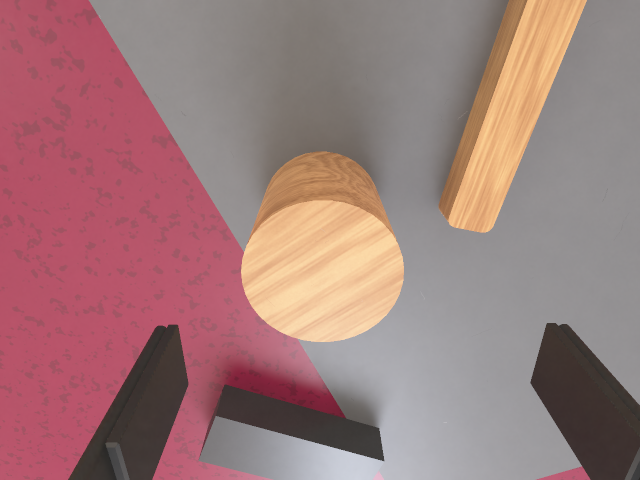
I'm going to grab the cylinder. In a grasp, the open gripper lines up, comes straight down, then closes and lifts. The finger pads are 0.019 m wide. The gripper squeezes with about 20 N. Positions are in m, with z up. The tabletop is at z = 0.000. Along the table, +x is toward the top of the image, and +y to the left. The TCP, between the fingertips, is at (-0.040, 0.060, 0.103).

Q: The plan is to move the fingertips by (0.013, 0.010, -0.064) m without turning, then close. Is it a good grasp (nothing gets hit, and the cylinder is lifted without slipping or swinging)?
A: Yes.

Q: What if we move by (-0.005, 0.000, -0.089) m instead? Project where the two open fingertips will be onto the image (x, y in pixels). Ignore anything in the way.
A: (244, 228) and (439, 227)

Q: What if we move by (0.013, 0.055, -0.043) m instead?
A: (48, 234) and (314, 233)

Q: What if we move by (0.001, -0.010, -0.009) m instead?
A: (233, 327) and (559, 326)

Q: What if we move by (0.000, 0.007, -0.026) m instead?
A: (185, 295) and (471, 294)

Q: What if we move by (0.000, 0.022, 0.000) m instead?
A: (95, 354) and (448, 353)

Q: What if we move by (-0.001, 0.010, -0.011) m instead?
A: (159, 329) and (478, 328)

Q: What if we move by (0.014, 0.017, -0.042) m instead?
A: (164, 233) and (433, 232)
